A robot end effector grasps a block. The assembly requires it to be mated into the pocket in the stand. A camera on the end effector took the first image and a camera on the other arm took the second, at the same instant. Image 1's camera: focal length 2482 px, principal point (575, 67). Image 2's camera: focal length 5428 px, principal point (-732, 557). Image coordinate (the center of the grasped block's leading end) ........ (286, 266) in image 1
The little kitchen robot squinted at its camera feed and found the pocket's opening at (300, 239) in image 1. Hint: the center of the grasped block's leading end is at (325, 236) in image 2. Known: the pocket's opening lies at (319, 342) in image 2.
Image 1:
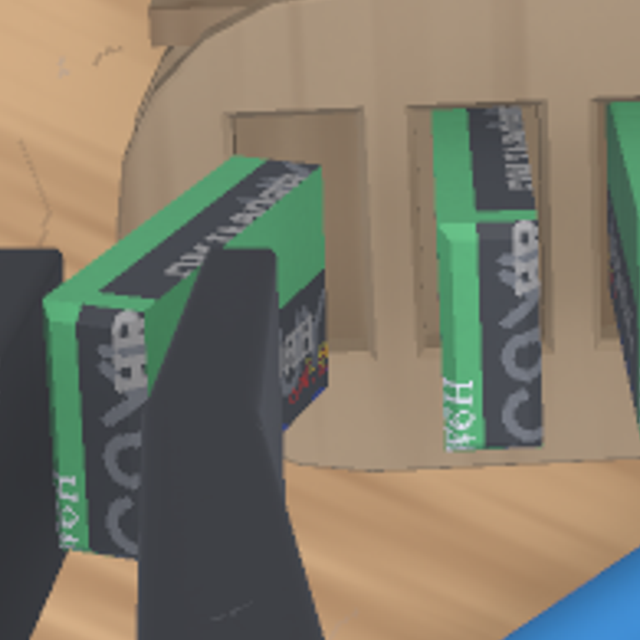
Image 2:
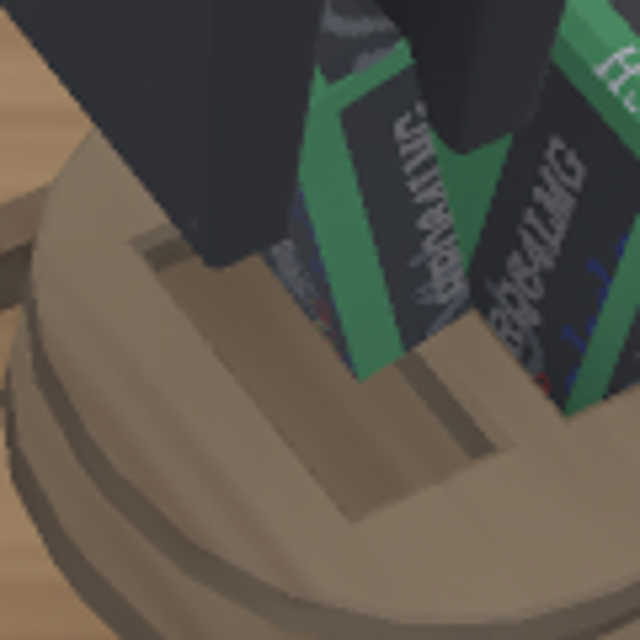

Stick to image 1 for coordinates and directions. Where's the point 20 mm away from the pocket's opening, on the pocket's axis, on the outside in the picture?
(290, 342)
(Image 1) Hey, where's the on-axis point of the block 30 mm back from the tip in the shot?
(103, 430)
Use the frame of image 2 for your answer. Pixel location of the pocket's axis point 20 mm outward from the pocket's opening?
(389, 115)
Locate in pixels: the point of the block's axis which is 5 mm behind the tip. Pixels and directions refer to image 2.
(312, 193)
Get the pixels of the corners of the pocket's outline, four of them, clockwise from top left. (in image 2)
(143, 245), (286, 181), (500, 442), (353, 510)
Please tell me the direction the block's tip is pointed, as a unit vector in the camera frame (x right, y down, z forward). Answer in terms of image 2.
[0.30, 0.40, 0.87]
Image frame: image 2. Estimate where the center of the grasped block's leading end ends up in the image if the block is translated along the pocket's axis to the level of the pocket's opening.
(296, 331)
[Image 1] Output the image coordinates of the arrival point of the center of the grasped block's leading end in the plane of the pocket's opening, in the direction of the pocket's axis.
(291, 225)
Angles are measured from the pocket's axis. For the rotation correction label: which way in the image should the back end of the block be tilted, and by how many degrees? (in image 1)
Right, 21°
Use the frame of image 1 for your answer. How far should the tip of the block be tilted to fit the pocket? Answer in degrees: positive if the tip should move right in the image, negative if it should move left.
-21°
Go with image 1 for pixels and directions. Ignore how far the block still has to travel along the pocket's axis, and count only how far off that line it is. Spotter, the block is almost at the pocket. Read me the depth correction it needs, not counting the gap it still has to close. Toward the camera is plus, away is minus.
-1.1 mm
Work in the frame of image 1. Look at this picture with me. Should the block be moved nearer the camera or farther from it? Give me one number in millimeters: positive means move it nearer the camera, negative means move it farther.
-1.1 mm
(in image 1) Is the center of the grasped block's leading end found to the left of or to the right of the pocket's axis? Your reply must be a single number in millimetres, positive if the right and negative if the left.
-0.9
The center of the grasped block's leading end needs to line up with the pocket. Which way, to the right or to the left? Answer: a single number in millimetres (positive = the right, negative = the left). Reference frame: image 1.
0.9
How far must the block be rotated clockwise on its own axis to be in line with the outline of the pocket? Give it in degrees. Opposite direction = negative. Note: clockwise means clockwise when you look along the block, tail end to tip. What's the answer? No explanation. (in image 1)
-1
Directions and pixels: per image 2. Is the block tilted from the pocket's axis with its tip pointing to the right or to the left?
Right
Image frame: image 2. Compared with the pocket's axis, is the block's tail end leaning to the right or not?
No
